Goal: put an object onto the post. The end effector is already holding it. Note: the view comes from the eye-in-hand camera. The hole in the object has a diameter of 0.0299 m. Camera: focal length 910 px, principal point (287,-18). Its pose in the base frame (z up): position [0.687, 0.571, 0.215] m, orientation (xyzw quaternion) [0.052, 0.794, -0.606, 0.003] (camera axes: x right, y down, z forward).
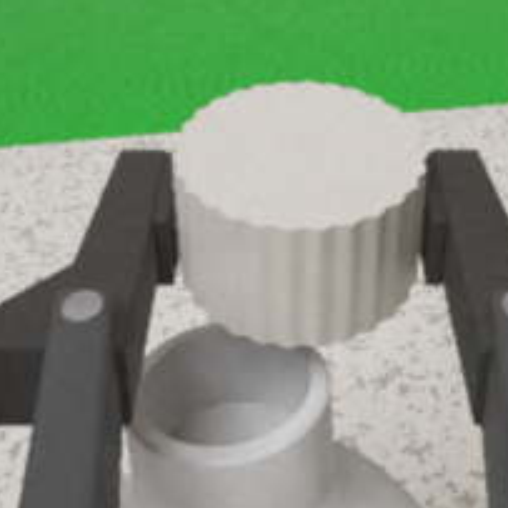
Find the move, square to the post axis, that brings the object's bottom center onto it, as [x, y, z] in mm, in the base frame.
[11.9, 11.5, 0.0]
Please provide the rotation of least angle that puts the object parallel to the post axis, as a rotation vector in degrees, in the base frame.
[9, 3, 0]
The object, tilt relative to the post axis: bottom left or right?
left
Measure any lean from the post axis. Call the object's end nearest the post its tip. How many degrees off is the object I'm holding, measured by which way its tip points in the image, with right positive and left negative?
-3°
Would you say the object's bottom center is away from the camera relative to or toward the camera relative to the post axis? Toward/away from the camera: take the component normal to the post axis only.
away
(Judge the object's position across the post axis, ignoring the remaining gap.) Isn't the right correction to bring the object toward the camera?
Yes
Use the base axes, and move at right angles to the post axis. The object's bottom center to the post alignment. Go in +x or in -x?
+x
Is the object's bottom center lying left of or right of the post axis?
right
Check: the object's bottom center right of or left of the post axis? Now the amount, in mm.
11.9 mm right
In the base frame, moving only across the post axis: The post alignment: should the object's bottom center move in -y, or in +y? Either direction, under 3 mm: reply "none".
+y
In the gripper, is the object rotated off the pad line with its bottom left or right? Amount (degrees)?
0°
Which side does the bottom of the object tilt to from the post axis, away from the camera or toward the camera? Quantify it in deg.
9° away
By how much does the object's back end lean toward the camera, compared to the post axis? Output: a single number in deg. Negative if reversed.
9
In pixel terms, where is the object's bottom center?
(299,255)
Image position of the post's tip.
(226,382)
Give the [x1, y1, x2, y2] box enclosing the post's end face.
[125, 319, 325, 459]
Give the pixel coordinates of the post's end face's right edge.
(325,371)
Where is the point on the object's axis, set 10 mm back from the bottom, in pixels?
(299,200)
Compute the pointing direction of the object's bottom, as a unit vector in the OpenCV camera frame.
[0.00, 0.91, 0.42]
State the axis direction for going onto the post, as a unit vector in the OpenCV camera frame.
[0.07, 0.96, 0.27]
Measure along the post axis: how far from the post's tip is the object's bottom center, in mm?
11.2 mm
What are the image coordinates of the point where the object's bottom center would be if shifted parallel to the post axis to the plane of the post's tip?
(303,321)
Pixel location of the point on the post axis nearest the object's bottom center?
(219,311)
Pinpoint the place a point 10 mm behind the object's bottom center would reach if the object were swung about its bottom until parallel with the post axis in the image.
(294,194)
